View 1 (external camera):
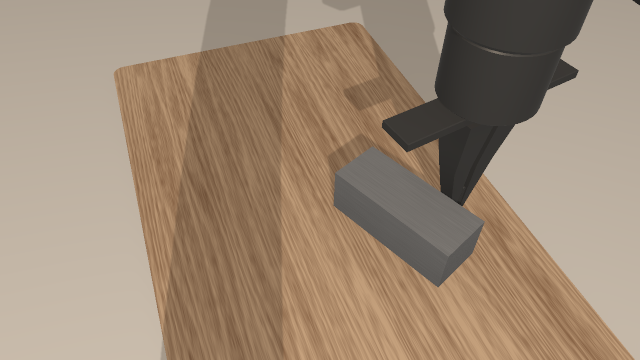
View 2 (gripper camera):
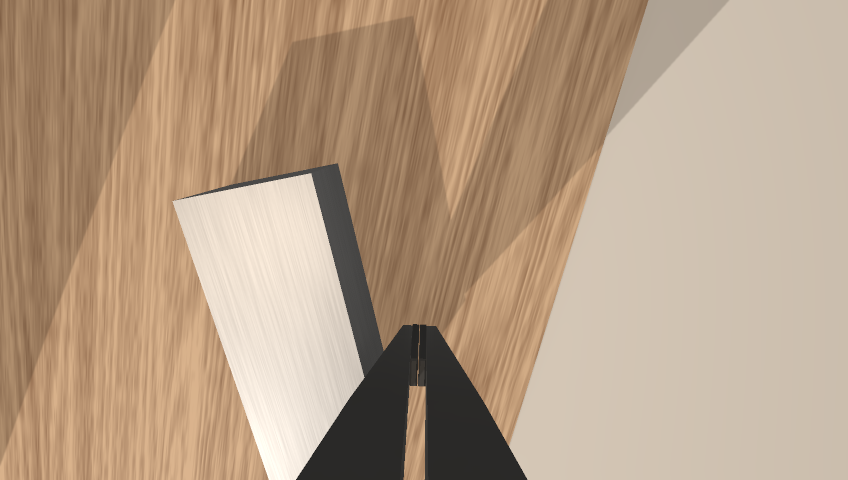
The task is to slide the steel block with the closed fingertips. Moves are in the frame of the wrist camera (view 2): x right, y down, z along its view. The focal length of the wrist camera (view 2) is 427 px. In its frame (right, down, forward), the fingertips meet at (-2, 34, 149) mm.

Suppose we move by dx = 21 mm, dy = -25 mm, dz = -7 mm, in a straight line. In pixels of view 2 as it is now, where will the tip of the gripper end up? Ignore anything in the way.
(481, 265)

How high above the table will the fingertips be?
10 mm

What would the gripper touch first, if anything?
Nothing

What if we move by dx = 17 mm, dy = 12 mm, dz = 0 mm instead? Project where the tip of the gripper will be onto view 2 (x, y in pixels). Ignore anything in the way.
(467, 368)

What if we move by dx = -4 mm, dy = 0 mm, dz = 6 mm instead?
(408, 332)
